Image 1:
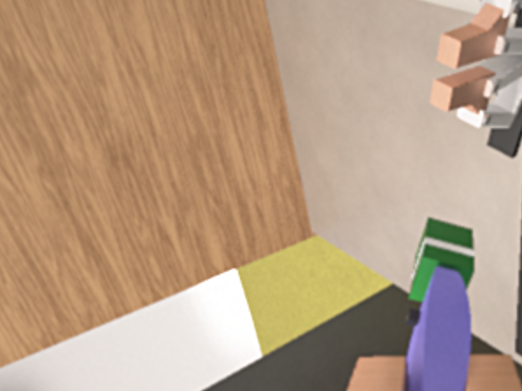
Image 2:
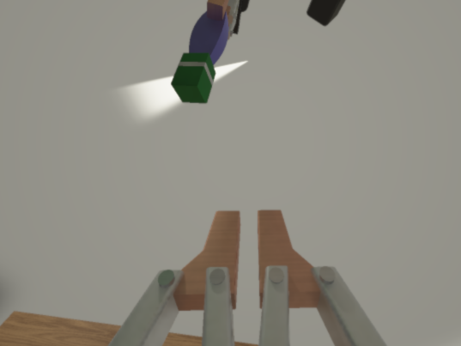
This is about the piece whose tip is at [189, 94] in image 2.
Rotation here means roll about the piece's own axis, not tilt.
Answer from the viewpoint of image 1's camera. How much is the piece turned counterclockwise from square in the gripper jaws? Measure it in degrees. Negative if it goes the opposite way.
-18

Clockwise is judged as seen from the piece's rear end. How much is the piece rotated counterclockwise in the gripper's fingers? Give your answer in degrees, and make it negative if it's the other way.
-18

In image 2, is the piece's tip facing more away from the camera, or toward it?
toward

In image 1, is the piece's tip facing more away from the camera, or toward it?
away
